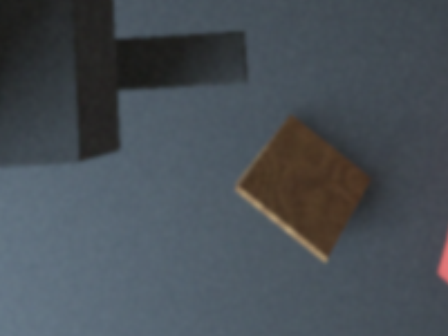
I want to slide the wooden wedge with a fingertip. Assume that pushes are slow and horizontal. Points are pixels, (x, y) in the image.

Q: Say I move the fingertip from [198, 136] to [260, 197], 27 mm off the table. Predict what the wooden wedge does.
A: It slides, and turns counterclockwise by about 15° (seen from above).
